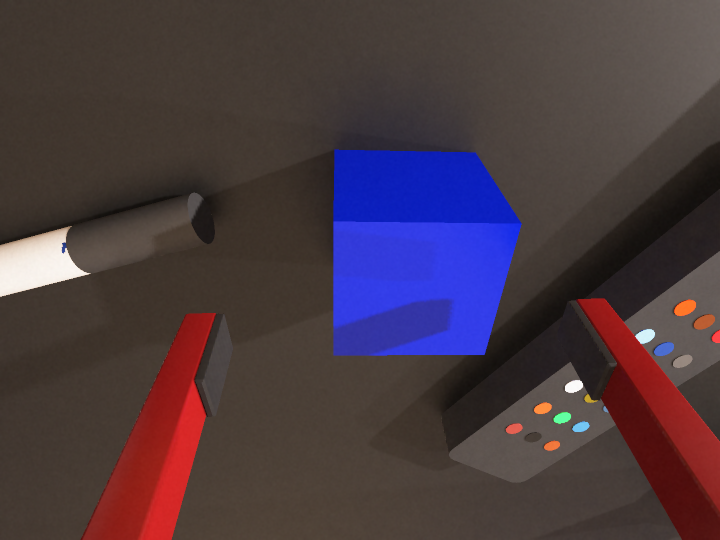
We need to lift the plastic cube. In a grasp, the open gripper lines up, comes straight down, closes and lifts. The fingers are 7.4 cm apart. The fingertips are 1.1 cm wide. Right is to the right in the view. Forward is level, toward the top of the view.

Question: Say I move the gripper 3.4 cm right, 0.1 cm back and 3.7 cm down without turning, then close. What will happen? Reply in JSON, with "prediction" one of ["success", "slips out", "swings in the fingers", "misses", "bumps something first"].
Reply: {"prediction": "bumps something first"}

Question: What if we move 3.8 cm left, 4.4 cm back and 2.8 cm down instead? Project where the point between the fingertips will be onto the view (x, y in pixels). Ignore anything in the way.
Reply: [265, 368]

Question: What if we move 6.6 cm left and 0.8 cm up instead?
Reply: [77, 360]

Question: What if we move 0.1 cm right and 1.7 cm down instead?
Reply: [393, 277]

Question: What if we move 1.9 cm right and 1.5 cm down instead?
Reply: [466, 280]
